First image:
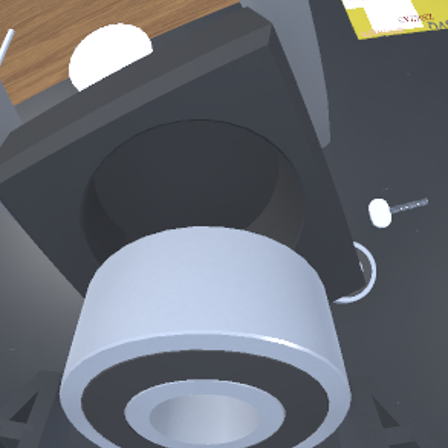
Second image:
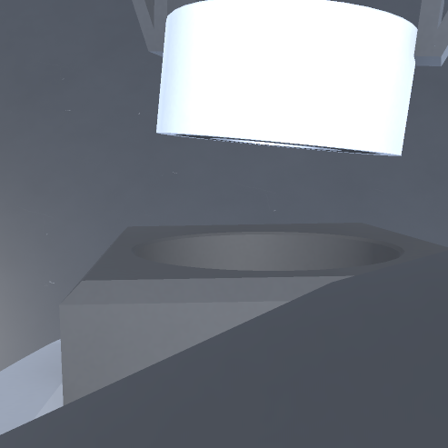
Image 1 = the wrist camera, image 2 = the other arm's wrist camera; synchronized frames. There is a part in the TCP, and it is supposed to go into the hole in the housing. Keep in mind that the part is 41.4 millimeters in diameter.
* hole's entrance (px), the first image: [194, 226]
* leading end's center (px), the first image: [206, 323]
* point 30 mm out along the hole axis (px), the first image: [214, 354]
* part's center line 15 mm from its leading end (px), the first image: [205, 398]
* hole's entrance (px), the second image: [262, 246]
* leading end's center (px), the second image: [274, 144]
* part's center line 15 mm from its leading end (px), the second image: [285, 55]
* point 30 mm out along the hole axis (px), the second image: [262, 58]
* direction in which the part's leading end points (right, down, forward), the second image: [-0.10, 0.98, 0.15]
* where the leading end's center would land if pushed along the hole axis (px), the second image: [274, 240]
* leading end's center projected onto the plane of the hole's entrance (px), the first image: [197, 260]

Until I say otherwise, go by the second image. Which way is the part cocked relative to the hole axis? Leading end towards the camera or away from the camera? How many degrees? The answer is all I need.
away, 1 degree

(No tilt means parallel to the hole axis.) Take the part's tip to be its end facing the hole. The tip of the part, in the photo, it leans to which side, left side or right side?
left

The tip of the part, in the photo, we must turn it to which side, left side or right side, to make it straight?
right

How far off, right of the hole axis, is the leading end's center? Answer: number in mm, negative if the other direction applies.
1.9

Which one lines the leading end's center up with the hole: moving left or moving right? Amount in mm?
left, 1.9 mm

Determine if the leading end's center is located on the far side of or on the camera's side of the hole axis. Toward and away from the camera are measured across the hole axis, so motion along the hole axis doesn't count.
far side

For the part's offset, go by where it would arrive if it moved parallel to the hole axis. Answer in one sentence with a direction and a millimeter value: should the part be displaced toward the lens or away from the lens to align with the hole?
It should be displaced 8.1 mm toward the lens.

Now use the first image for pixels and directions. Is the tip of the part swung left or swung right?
It's swung right.

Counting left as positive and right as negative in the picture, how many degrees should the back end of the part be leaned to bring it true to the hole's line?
-7°
